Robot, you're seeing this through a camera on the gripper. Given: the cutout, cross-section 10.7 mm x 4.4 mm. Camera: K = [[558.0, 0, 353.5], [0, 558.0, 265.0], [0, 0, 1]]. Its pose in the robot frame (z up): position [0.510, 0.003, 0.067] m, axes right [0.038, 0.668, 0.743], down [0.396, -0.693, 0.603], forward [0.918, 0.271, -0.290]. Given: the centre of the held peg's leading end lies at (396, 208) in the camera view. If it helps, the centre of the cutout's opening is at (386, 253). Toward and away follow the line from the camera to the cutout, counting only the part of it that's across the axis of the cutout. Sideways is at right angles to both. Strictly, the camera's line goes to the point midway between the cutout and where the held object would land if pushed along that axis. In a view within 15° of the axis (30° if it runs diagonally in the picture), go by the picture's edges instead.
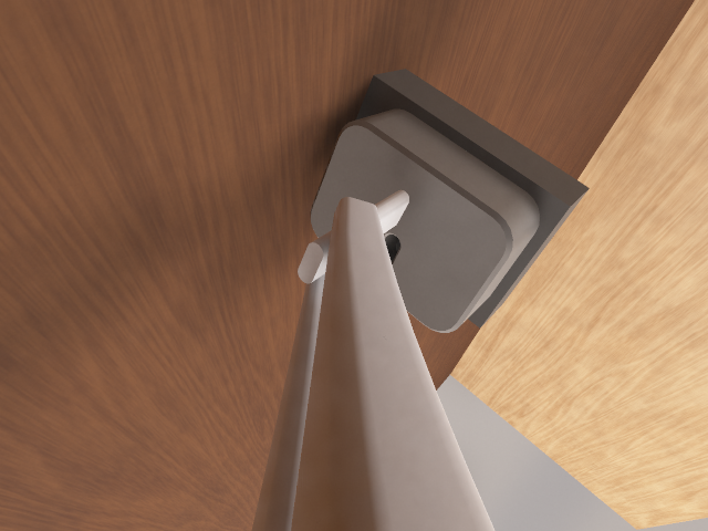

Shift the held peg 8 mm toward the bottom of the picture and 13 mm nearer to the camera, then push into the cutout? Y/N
No. That move goes the wrong way. Tilt the held peg's rear end 2.4° toward the top of the picture, pivoting on its tip. Turn it 2.4° anticlockwise, as seen from its rear end. Move the held peg 8 mm toward the bottom of the picture and 13 mm further from the camera. Then slide it straight in.
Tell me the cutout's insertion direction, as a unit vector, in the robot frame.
[0.55, 0.83, 0.00]
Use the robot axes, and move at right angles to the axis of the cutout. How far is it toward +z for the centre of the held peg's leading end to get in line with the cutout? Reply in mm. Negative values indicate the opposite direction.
+1
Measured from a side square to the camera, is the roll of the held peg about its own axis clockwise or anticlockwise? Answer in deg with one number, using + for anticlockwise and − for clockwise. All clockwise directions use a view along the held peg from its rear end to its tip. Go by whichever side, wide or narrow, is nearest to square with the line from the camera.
+24.2
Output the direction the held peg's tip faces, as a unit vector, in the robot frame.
[0.52, 0.86, -0.03]
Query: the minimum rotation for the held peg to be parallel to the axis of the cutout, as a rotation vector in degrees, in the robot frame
[1, -1, -2]
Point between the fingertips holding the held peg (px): (341, 238)
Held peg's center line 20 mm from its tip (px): (344, 241)
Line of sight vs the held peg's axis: 37.6°
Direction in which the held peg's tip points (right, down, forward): [0.57, -0.40, 0.71]
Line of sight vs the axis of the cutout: 39.2°
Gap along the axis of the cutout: 5 mm
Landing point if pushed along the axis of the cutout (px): (407, 202)
